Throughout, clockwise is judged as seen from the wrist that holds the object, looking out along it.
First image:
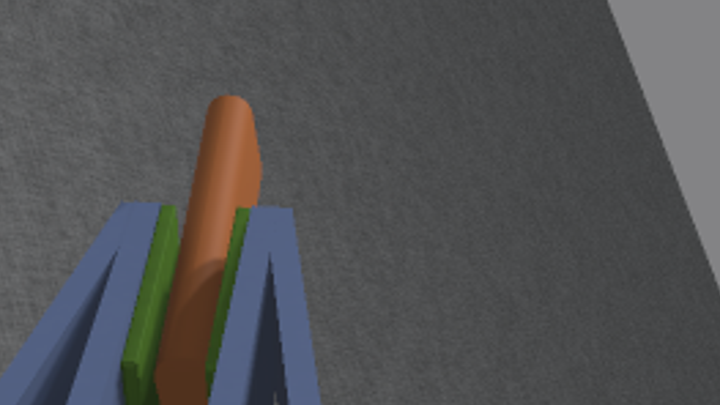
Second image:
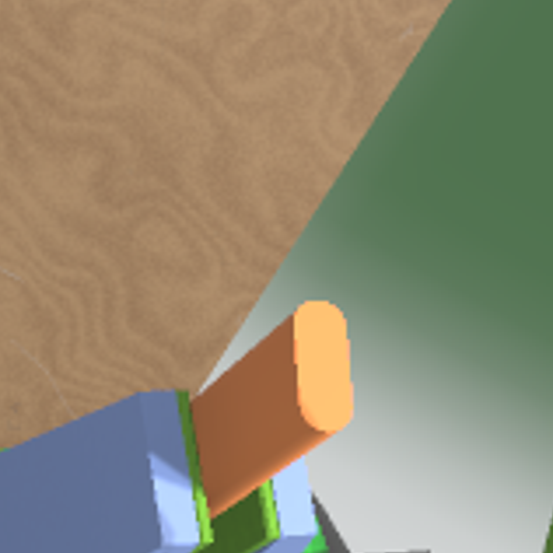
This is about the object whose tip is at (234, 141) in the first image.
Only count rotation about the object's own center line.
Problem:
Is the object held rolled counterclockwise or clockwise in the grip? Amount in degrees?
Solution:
6° counterclockwise
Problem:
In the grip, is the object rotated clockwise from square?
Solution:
No
